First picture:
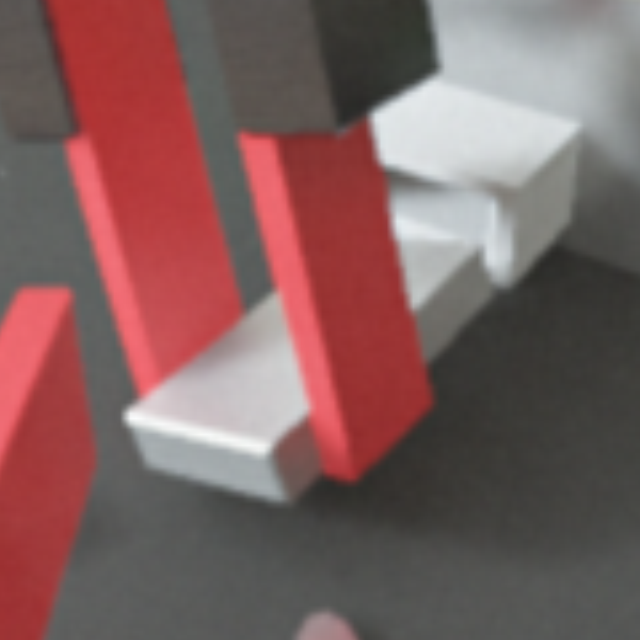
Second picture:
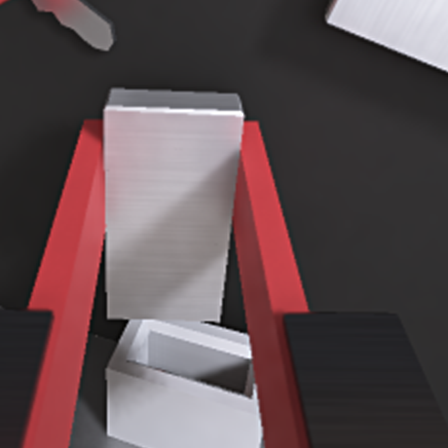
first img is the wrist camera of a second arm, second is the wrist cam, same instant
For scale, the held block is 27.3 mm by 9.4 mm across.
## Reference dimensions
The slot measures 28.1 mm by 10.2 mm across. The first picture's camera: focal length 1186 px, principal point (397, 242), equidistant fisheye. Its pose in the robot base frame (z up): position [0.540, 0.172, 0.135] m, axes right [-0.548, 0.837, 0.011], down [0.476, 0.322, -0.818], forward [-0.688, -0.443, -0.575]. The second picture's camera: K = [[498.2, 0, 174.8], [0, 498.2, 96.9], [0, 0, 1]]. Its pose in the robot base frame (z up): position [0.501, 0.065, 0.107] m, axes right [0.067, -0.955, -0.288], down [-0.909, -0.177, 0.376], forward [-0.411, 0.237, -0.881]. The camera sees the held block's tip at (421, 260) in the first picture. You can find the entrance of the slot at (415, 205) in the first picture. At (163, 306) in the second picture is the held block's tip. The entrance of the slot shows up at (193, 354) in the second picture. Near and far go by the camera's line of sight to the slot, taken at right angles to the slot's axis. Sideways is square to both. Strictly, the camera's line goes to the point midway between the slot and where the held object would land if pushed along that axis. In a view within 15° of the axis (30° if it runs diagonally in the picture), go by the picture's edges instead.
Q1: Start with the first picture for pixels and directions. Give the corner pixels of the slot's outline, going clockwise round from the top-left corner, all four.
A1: (350, 159), (486, 205), (482, 253), (350, 206)
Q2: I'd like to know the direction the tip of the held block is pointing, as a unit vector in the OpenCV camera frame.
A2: [0.53, -0.46, 0.71]
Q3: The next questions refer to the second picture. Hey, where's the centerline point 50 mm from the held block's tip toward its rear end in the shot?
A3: (172, 132)
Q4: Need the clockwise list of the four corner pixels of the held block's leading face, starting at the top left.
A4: (113, 291), (214, 295), (216, 321), (109, 318)
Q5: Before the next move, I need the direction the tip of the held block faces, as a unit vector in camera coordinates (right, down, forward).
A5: [-0.05, 0.90, 0.43]
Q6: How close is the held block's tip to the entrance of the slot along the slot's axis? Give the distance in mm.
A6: 13 mm
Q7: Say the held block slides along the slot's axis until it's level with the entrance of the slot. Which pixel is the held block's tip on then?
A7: (162, 342)
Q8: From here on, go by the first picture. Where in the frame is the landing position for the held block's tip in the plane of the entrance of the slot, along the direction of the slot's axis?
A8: (458, 225)
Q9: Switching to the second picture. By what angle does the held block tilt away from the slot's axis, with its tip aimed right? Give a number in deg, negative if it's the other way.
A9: 0
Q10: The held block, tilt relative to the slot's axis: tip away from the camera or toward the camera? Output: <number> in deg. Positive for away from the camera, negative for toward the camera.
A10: 1
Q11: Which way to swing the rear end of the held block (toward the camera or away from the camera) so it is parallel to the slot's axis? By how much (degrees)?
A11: Away, 1°
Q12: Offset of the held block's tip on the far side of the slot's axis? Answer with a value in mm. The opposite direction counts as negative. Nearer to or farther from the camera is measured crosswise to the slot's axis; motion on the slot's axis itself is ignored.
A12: 3
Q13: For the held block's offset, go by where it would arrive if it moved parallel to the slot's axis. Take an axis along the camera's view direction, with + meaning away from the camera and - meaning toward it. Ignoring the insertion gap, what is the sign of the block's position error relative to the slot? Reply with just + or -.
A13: +
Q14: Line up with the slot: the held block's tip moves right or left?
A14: Right
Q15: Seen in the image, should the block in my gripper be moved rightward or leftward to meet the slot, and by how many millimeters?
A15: Rightward, 8 mm
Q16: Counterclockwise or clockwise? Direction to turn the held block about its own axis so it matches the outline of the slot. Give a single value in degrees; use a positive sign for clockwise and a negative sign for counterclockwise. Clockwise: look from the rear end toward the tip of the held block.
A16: 17
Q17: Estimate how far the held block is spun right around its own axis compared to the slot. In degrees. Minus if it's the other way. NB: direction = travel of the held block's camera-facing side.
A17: 17
